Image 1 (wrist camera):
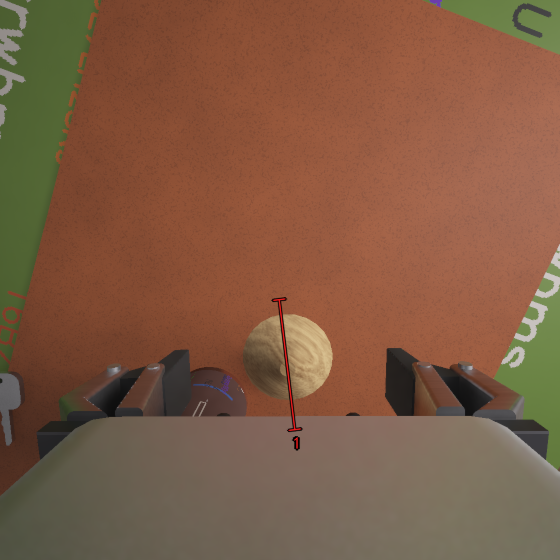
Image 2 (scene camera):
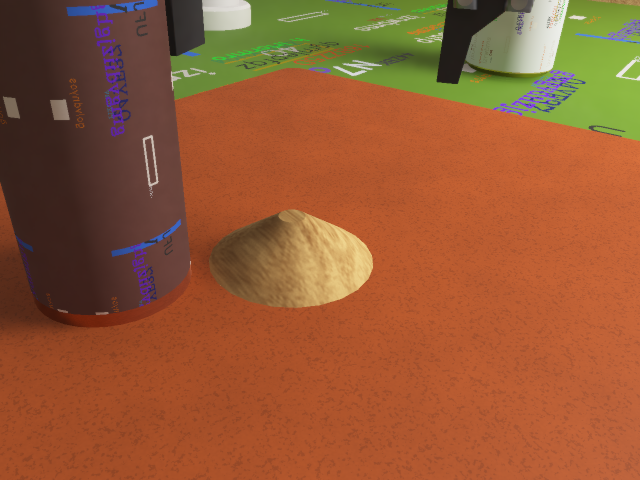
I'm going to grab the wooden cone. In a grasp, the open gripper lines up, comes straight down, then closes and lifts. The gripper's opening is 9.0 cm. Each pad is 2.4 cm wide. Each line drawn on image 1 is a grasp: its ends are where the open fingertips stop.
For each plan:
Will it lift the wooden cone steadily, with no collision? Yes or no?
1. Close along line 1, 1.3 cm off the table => No
